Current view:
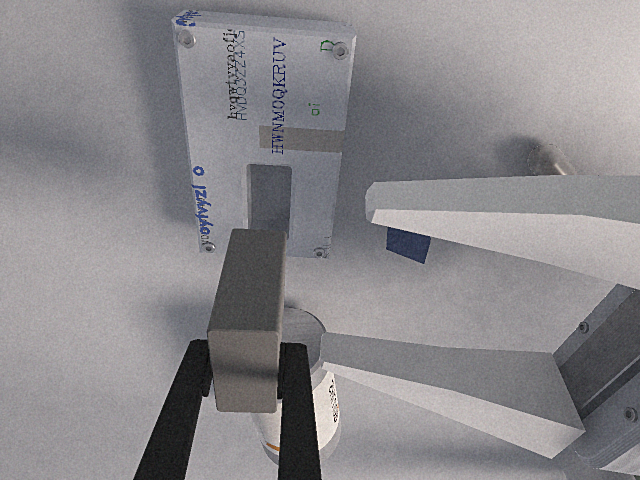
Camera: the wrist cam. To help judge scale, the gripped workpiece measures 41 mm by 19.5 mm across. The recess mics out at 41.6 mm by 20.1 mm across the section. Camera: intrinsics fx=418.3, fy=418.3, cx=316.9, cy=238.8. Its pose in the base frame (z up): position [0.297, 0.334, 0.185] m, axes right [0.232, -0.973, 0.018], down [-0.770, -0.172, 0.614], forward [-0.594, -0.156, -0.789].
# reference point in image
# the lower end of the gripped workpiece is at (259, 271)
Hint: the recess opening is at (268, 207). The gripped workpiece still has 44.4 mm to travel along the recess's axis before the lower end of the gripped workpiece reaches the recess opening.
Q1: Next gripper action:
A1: It's lined up and straight, so slide it straight in.

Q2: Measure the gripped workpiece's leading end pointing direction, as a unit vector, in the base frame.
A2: [0.00, 0.00, -1.00]

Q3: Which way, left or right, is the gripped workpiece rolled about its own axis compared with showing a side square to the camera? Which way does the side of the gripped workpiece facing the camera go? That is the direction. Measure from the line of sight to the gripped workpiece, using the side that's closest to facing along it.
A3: Left

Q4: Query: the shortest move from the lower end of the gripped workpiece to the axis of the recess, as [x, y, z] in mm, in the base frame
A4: [0.3, -0.1, 0.0]

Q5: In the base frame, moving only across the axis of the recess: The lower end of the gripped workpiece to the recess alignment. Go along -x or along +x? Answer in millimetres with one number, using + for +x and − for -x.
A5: 0.3

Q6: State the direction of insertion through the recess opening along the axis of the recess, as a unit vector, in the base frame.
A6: [0.00, 0.00, -1.00]

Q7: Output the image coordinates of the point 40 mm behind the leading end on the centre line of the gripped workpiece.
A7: (247, 359)

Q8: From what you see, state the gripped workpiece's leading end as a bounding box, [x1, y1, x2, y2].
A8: [232, 228, 285, 308]

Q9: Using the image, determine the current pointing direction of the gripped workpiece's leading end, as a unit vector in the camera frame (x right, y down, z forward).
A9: [-0.01, -0.61, 0.79]

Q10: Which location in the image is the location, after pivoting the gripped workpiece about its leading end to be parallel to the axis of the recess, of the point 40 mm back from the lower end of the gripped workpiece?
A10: (248, 359)

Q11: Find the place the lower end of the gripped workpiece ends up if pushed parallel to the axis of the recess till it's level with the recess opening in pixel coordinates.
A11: (268, 207)
